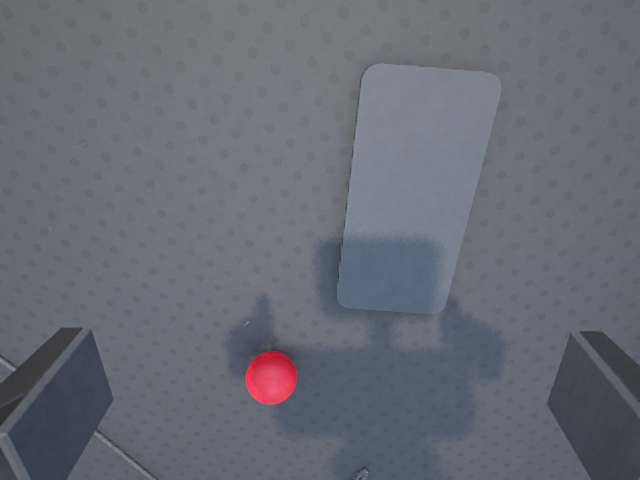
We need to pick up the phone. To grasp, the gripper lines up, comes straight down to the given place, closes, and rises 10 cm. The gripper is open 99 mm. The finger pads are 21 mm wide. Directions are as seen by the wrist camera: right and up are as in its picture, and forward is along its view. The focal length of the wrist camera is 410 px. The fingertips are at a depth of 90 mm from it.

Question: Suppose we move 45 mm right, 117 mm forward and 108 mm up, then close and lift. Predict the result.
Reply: It's held firmly, and lifts cleanly.

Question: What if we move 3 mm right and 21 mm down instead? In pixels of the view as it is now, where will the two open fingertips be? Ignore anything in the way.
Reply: (118, 460) and (571, 467)

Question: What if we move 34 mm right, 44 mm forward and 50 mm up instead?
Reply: (277, 173) and (581, 172)
